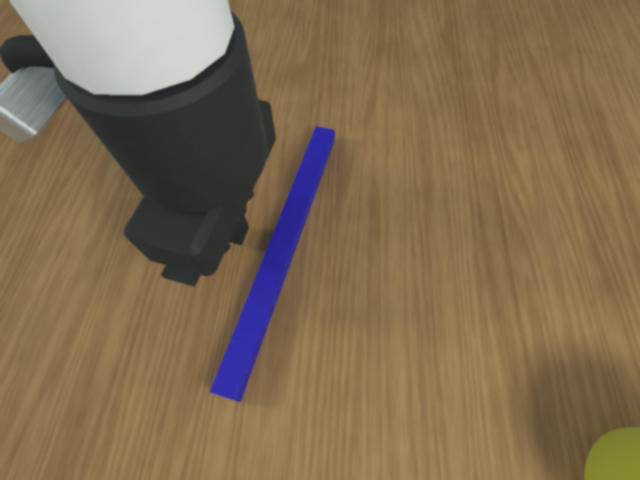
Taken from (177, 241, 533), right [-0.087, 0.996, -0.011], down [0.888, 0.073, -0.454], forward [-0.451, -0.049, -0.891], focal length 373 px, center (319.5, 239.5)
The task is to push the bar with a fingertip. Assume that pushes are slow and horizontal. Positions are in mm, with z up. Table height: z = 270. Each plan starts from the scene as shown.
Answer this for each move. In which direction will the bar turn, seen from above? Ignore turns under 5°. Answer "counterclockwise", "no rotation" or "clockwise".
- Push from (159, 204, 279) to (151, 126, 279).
clockwise
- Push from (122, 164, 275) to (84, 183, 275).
no rotation
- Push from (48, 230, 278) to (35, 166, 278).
counterclockwise
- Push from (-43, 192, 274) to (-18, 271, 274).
clockwise
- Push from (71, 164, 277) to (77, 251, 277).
counterclockwise
